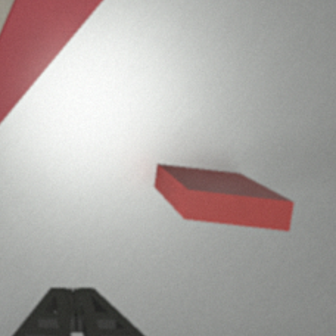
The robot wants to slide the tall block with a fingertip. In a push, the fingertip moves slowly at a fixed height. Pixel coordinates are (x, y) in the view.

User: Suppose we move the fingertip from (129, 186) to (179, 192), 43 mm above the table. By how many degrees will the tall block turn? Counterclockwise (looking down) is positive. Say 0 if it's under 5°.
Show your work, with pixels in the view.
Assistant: In the view, it goes mostly right.
The center of mass is at (215, 193). Projected to the push's height, it's at (220, 197).
The push's line passes through the center of mass.
Pushing right, through the center of mass, slides it with almost no turn.
Answer: 0
